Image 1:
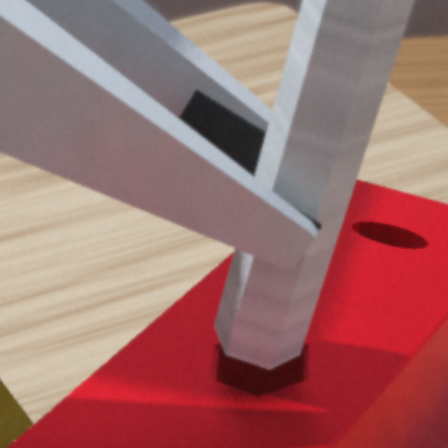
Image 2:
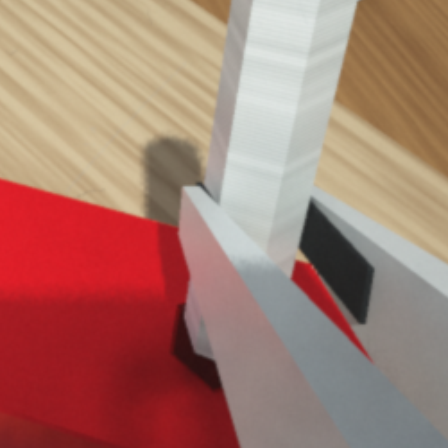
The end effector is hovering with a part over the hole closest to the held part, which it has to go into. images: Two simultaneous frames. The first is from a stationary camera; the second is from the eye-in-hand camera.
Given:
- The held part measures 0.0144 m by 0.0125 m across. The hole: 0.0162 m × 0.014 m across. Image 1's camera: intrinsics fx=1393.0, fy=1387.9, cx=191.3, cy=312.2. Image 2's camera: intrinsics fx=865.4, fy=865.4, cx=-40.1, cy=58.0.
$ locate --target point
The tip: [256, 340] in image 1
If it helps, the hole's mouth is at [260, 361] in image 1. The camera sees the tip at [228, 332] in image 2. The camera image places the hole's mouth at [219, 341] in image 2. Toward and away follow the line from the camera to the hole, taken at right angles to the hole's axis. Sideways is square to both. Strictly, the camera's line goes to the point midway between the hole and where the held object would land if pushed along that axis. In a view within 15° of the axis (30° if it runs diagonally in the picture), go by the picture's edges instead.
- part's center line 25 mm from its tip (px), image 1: [295, 210]
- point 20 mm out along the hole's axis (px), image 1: [256, 258]
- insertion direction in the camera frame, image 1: [0.06, 0.81, 0.58]
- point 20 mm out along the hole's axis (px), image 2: [251, 284]
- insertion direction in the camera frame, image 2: [-0.02, 0.67, 0.74]
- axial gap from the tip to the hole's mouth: 0.0045 m
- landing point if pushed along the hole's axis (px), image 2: [221, 344]
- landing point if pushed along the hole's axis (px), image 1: [257, 362]
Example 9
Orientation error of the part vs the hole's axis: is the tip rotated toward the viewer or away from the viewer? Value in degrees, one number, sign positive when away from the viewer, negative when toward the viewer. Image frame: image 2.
-10
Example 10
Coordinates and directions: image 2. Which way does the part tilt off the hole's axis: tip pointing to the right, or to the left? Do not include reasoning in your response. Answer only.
right
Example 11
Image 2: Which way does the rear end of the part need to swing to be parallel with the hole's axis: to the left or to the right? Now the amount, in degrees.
11° right
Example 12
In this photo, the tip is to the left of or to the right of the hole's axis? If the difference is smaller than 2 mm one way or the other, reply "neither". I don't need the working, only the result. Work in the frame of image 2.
neither
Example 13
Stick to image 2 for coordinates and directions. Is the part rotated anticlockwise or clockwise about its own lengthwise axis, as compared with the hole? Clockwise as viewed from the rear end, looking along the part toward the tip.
anticlockwise
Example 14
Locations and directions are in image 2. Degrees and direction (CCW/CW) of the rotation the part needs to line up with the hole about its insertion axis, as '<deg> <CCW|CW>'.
19 CW
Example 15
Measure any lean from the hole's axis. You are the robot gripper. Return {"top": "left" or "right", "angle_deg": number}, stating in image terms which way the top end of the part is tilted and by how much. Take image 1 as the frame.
{"top": "right", "angle_deg": 15}
